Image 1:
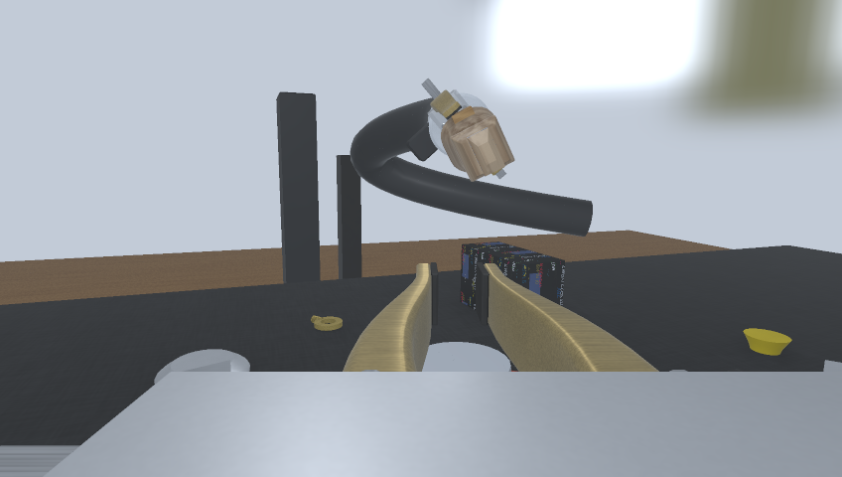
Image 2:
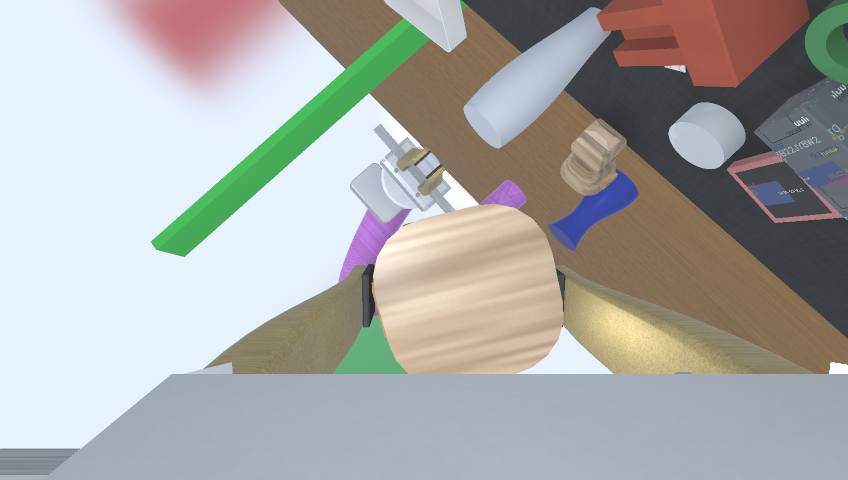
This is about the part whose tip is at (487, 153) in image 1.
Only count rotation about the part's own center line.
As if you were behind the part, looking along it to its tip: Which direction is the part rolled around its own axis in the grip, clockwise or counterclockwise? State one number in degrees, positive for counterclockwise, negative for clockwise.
14

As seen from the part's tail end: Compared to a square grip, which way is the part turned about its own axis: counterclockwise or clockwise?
counterclockwise
